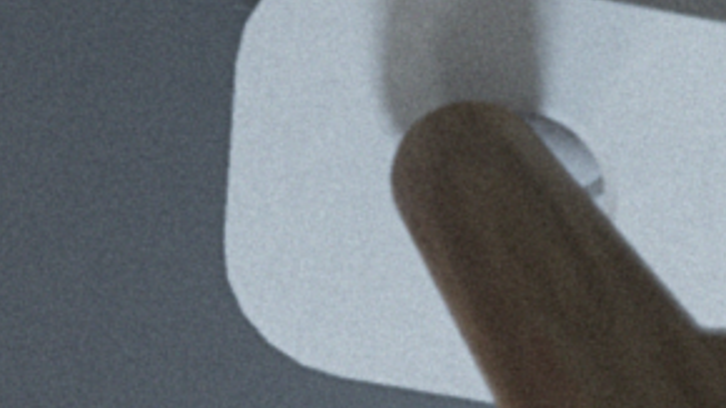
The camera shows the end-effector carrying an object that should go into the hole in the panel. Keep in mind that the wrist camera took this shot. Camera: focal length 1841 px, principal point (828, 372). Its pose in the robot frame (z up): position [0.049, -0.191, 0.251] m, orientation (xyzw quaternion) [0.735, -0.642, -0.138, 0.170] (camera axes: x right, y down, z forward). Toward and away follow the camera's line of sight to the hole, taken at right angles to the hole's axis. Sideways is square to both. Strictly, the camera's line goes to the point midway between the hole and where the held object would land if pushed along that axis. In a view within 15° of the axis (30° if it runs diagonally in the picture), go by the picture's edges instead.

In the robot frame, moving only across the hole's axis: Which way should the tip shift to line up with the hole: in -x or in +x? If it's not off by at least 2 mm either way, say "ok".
-x

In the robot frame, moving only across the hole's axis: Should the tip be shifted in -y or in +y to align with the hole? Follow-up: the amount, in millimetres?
5.1 mm -y

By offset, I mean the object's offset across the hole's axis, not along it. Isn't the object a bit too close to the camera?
Yes

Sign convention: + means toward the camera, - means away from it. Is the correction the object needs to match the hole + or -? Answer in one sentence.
The correction is -.

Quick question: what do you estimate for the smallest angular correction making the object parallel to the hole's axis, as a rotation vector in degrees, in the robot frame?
[-19, -5, 0]

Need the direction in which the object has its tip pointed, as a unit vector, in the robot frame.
[-0.09, 0.33, -0.94]

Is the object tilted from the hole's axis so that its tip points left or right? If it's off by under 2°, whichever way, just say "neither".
left

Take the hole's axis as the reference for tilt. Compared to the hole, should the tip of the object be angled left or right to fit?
Right.

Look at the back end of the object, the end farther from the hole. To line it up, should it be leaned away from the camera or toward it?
Away

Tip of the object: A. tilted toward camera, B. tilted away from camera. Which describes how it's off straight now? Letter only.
B

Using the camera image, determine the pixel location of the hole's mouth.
(520, 194)

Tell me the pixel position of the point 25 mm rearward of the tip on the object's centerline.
(515, 245)

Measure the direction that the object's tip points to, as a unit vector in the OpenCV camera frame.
[-0.35, -0.36, 0.86]

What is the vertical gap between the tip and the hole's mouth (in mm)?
5.1
